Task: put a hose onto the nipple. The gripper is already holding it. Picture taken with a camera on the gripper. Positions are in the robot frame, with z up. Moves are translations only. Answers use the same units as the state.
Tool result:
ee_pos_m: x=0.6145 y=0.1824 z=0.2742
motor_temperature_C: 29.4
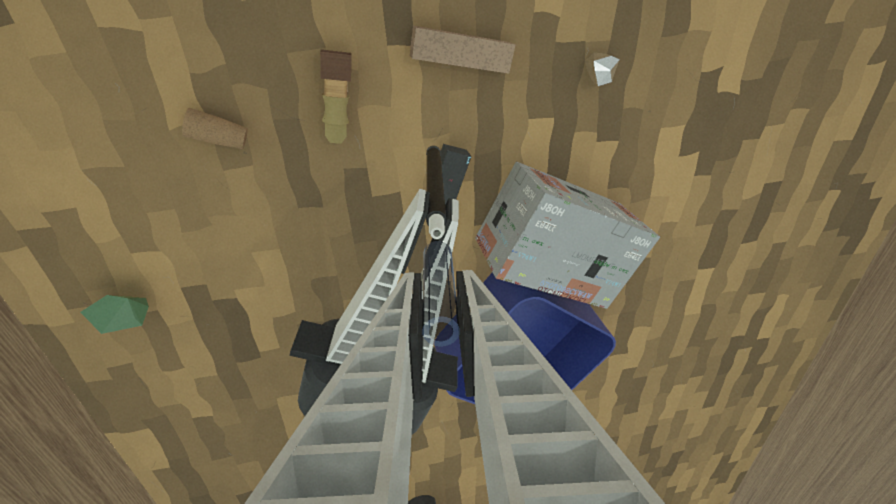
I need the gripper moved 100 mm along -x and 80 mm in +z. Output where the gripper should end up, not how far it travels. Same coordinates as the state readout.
x=0.5145 y=0.1824 z=0.3542
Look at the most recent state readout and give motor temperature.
29.4 C
